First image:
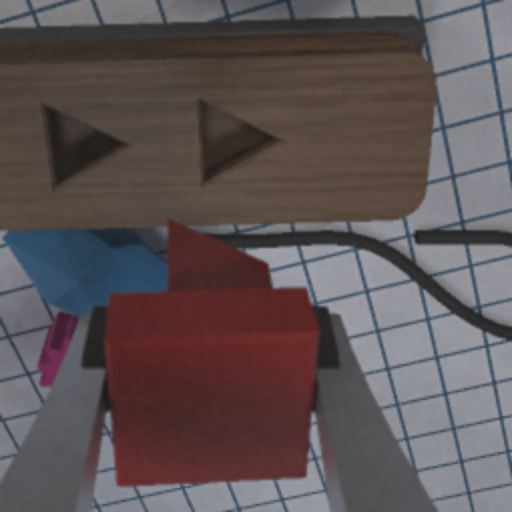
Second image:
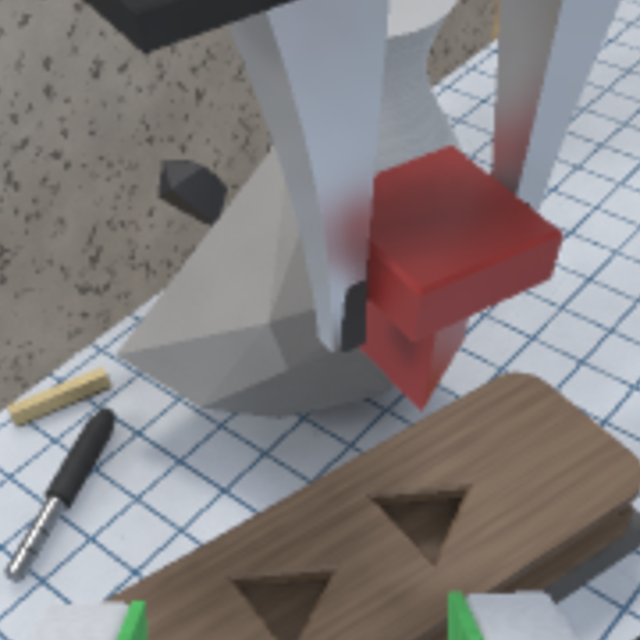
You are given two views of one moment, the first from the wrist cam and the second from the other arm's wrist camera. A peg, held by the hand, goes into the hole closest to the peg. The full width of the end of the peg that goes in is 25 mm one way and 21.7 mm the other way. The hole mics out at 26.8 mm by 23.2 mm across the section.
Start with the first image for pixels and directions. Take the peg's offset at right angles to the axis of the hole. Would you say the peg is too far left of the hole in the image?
Yes
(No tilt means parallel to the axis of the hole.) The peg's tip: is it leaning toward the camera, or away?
toward
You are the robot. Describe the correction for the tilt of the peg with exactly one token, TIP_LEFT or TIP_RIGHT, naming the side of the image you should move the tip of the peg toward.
TIP_RIGHT
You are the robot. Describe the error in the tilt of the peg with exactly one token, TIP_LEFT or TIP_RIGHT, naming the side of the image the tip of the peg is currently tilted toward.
TIP_LEFT
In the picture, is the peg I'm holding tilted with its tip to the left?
Yes
